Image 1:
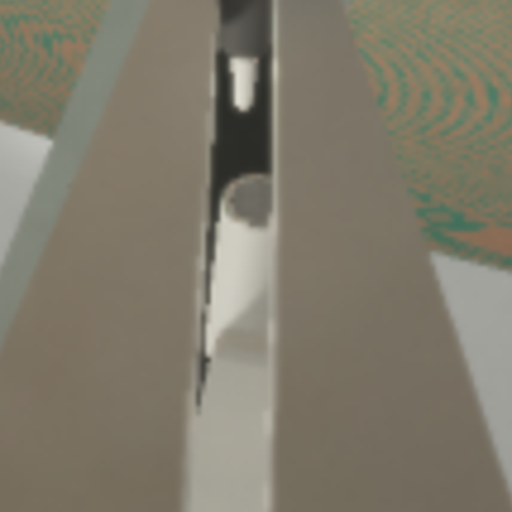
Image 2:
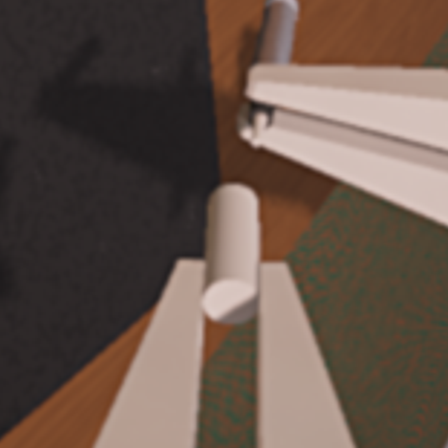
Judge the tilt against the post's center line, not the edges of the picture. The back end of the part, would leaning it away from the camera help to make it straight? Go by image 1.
Yes
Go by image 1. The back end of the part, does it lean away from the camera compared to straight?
No
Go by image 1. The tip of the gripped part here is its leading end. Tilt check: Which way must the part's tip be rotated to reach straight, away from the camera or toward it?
The tip must be rotated 5.9° toward the camera.
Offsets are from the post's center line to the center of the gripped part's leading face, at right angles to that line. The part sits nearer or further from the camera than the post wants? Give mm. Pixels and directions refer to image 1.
Further, 2.1 mm.
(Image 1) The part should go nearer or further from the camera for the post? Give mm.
Nearer, 2.1 mm.
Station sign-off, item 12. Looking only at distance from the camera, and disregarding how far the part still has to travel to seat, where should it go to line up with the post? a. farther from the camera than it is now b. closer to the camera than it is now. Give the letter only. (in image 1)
b
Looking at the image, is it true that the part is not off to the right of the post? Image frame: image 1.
No
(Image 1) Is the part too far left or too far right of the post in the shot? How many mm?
Right, 2.5 mm
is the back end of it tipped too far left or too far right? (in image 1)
left
